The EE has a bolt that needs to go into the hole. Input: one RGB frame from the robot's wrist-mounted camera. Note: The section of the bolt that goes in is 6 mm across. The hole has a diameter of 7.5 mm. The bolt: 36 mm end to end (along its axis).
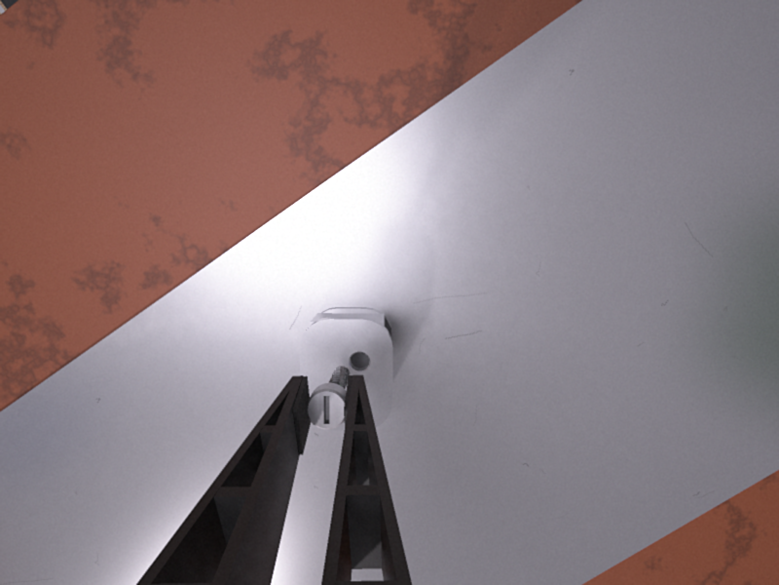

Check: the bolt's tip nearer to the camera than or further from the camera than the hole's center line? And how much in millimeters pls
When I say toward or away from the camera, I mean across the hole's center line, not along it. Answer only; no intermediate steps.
2.7 mm further
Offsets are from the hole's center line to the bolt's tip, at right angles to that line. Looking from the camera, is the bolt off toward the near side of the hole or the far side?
Far side
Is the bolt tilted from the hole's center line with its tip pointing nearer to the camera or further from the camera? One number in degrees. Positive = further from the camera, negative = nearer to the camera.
4
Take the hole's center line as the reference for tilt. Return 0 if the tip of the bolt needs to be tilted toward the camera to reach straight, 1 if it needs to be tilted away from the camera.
0
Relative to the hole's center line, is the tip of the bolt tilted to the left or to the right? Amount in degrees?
1 deg right
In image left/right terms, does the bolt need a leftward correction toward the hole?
No
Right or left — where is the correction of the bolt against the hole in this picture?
Right
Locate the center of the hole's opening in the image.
(359, 362)
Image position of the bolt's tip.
(341, 373)
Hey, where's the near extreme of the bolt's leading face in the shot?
(343, 365)
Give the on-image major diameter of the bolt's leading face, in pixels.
16
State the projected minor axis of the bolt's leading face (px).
16
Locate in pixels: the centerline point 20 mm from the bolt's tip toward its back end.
(334, 391)
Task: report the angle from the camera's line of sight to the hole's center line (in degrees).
19
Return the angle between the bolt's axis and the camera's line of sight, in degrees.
17
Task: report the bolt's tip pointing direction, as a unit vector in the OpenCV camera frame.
[0.00, -0.07, 1.00]
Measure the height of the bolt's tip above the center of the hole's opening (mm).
8.9
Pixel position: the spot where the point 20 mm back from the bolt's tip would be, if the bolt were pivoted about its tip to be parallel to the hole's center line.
(335, 395)
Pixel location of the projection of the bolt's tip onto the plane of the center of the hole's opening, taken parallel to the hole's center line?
(344, 365)
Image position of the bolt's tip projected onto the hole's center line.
(357, 370)
